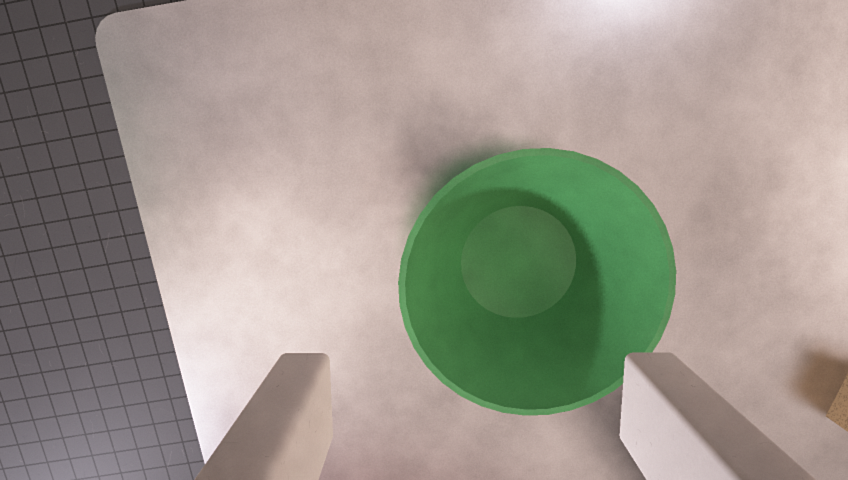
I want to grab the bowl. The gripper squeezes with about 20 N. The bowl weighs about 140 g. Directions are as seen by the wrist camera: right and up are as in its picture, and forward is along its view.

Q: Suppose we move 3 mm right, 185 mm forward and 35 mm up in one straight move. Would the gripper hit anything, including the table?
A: No

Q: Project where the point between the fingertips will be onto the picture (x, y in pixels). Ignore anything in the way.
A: [448, 240]

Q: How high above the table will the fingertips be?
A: 15 mm

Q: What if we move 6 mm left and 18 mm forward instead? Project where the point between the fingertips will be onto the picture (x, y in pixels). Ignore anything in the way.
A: [446, 376]

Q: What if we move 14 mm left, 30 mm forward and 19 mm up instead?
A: [415, 297]
